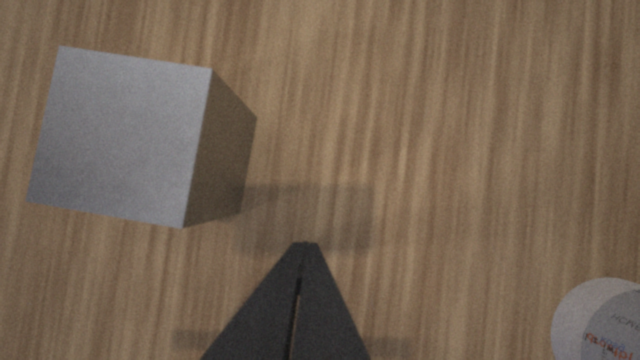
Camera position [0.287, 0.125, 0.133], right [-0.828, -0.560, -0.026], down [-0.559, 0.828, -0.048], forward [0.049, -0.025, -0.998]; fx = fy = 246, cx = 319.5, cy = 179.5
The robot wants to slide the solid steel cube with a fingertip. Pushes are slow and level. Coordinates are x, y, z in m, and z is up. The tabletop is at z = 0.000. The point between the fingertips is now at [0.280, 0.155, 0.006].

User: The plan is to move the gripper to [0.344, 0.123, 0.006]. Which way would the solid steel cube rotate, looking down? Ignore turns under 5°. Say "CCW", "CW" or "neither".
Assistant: CCW

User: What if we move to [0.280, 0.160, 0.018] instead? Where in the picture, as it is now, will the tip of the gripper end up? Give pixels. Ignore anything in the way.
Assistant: [296, 264]

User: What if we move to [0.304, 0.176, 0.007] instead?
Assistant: [242, 256]
